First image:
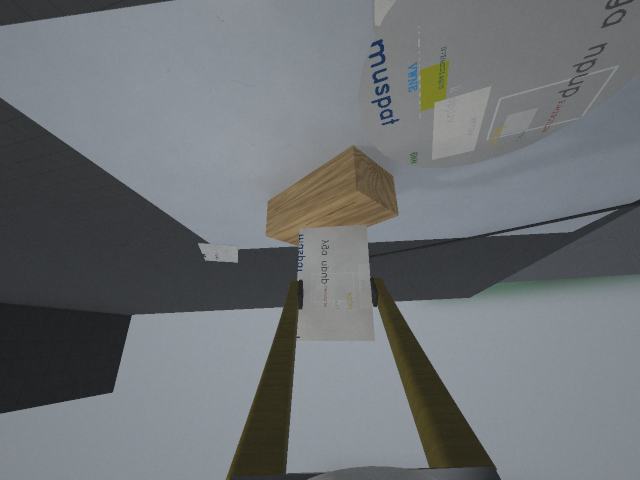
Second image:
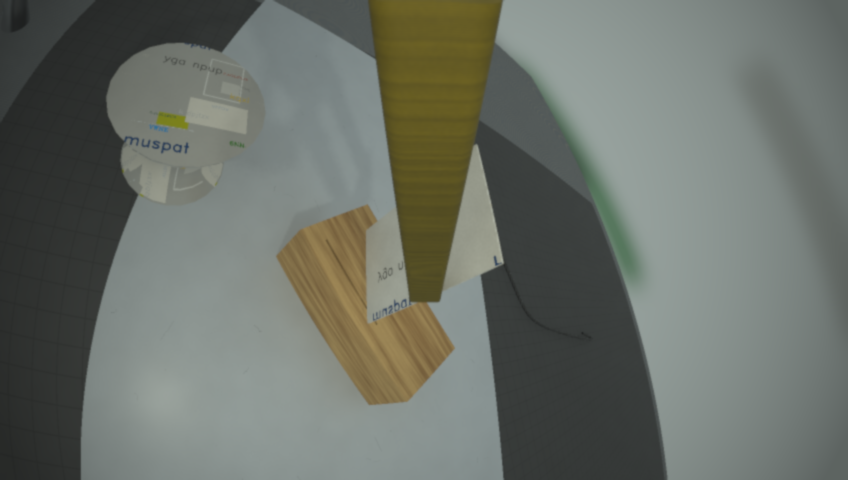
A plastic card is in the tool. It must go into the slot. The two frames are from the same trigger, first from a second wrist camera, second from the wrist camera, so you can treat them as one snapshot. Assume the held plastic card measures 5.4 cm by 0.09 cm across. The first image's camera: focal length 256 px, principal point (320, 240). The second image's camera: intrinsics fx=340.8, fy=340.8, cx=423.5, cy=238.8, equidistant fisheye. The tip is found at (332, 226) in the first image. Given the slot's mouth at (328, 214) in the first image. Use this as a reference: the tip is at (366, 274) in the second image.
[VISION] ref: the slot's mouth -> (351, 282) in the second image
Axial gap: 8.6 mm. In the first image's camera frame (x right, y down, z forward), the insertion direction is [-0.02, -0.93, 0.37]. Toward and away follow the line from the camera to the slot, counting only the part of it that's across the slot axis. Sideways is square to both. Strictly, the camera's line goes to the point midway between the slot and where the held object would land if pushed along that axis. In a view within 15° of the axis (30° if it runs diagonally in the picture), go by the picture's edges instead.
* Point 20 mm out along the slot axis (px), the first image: (329, 237)
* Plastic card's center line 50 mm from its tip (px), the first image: (333, 288)
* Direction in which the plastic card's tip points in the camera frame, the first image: [0.01, -0.91, 0.40]
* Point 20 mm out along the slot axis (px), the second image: (371, 269)
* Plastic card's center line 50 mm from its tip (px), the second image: (426, 236)
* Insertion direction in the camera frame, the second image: [-0.67, 0.41, 0.62]
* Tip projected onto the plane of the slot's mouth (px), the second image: (358, 279)
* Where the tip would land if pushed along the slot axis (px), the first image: (332, 216)

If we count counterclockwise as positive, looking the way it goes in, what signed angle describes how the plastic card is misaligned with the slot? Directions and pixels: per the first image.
-36.8°

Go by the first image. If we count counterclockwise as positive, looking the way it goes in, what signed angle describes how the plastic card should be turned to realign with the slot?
36.8°

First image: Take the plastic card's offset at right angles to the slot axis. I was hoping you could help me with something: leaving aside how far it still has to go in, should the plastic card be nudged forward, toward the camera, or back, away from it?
forward

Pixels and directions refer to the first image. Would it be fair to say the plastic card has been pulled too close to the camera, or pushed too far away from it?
pushed

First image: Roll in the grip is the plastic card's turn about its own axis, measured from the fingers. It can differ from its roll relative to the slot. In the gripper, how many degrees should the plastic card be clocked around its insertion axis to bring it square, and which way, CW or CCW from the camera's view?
8.5° CW

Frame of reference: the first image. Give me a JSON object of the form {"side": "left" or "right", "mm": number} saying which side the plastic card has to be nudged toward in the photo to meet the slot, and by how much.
{"side": "left", "mm": 2.9}

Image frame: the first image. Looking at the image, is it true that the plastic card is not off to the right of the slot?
No

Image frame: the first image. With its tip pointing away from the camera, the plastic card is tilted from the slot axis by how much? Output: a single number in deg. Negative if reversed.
2.3

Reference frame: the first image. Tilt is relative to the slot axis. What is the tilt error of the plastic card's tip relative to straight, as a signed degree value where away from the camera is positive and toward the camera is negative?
+2.3°

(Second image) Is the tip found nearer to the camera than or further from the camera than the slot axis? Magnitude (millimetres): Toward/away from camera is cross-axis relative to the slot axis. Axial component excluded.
Further, 5.2 mm

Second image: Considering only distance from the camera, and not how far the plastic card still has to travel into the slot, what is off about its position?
It is too far from the camera
